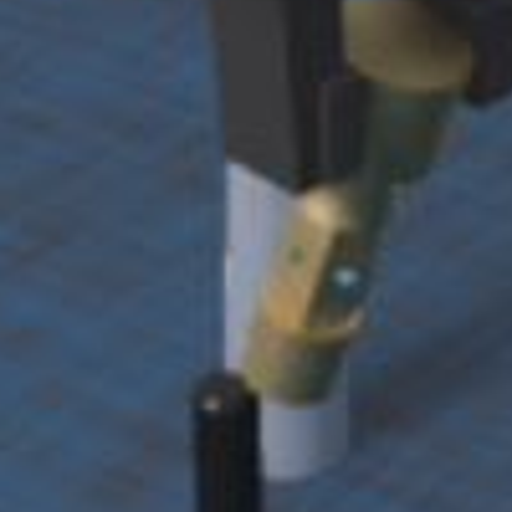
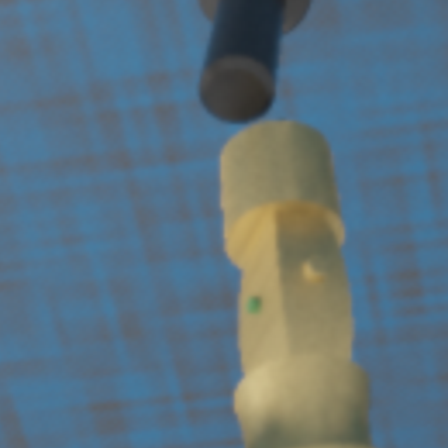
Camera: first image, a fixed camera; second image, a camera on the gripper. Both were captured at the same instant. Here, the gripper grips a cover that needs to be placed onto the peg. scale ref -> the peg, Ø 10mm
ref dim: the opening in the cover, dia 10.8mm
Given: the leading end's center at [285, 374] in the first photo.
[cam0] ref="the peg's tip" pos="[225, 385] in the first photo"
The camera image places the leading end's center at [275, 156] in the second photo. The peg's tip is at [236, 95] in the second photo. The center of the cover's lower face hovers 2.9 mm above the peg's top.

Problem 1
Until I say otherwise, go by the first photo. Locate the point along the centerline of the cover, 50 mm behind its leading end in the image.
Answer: [380, 94]
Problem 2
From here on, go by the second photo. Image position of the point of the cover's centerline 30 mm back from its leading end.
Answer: [301, 378]
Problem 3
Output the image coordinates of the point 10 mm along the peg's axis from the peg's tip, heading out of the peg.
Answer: [228, 139]
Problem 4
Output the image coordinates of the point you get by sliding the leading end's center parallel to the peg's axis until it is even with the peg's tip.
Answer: [277, 143]
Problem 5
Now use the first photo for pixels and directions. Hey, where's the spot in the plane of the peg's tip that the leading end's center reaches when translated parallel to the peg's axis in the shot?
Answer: [286, 391]
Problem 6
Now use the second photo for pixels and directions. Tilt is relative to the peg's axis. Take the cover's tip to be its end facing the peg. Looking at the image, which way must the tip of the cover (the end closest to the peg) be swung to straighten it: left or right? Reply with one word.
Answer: right
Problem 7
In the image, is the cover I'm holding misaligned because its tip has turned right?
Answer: No
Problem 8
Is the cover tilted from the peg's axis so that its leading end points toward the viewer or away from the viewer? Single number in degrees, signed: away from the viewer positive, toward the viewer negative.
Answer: -13
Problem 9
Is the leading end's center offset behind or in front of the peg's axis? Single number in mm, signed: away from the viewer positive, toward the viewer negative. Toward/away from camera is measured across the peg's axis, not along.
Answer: +6.4
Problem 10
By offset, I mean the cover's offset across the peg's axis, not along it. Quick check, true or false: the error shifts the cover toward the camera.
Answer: False
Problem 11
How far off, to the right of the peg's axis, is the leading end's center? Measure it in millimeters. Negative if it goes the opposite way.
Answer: +6.1
